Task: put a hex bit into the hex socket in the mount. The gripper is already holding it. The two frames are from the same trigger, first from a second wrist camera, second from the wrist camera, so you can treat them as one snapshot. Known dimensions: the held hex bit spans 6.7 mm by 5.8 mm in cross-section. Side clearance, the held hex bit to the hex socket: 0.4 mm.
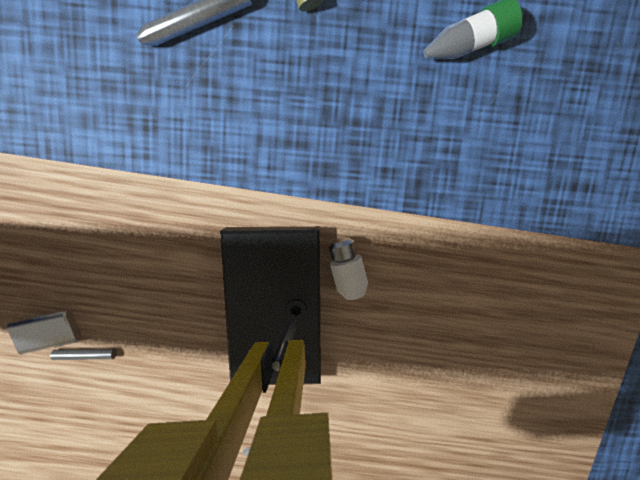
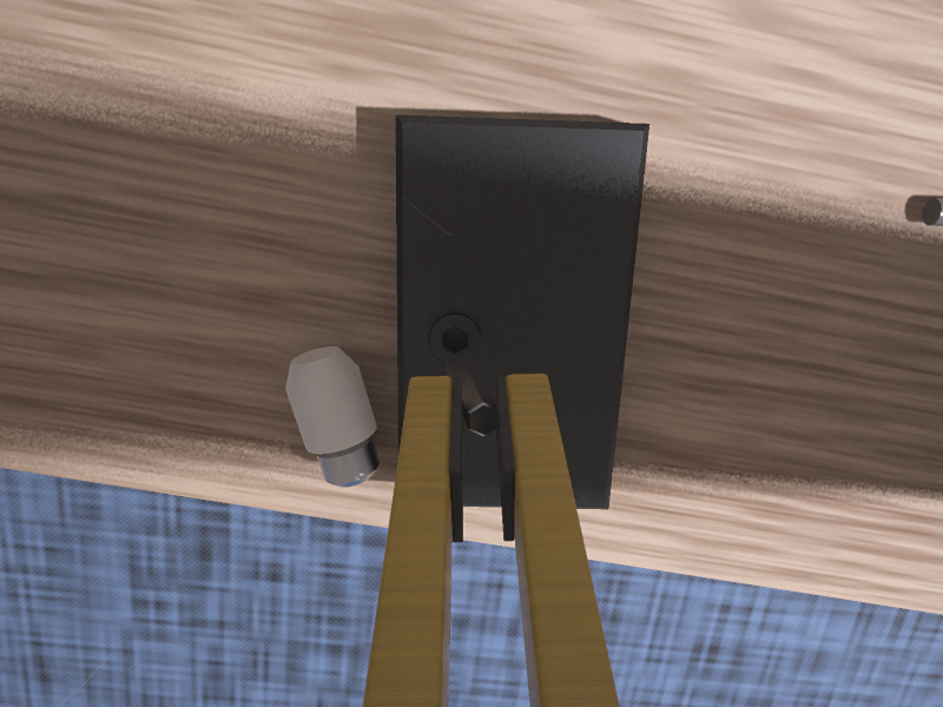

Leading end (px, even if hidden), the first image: [292, 324]

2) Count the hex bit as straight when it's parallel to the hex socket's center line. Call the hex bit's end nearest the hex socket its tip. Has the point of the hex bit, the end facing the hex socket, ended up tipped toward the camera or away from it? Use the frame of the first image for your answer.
Toward the camera

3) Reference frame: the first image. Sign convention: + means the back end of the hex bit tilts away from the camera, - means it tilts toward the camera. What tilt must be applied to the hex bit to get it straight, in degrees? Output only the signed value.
-6
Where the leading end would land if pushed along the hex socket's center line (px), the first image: [294, 311]
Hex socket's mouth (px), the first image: [296, 311]
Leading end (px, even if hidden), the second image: [457, 365]

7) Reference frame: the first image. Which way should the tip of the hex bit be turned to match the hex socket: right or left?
Left
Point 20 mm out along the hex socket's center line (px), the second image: [453, 364]
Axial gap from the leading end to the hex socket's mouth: 20.5 mm
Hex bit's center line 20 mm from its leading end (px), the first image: [285, 342]
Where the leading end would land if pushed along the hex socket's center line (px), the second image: [459, 341]
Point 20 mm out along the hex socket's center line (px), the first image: [294, 324]
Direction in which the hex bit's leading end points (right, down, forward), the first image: [0.12, -0.27, 0.95]
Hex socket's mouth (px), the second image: [454, 341]
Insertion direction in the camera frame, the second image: [-0.02, -0.31, 0.95]
